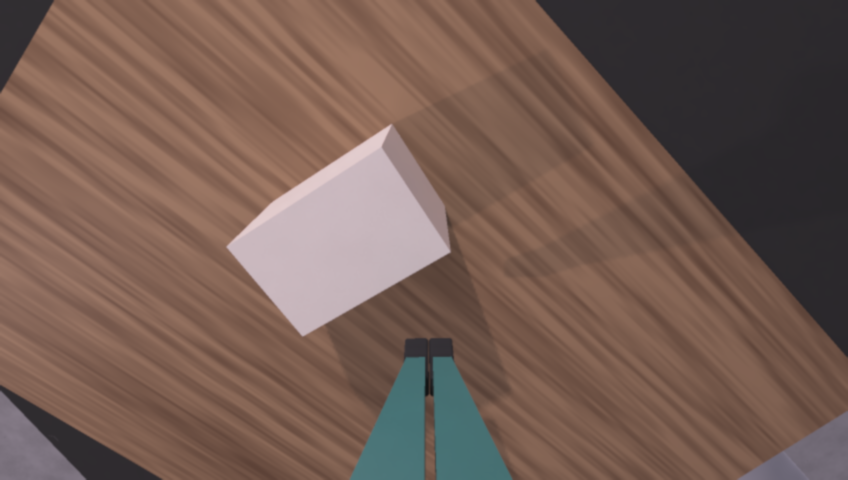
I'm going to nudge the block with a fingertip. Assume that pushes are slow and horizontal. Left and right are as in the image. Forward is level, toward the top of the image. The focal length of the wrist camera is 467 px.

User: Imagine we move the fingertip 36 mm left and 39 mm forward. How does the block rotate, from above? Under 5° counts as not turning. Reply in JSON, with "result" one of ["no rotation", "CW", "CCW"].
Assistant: {"result": "CW"}

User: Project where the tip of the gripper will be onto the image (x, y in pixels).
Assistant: [312, 241]
